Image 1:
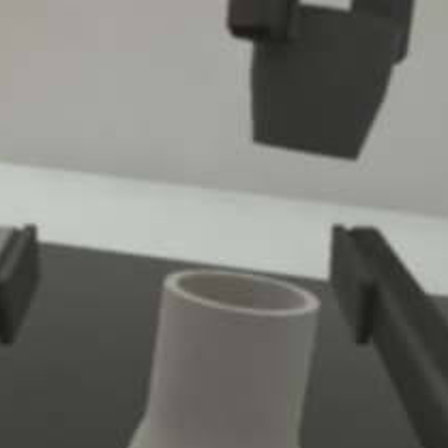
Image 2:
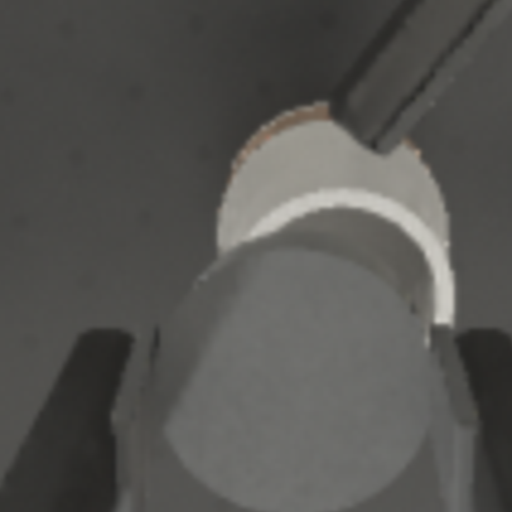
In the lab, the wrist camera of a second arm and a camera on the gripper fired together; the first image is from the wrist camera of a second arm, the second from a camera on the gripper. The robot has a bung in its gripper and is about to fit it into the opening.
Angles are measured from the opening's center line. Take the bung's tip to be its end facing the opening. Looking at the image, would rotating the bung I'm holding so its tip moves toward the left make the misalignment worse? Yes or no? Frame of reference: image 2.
No

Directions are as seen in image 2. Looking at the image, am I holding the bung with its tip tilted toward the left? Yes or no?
No

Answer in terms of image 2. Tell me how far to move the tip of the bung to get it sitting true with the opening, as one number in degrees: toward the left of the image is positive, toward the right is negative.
3°

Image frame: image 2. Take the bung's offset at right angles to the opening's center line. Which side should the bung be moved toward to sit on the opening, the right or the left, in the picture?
right

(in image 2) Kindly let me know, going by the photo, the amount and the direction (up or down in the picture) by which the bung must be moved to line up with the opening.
Down, 5.7 mm
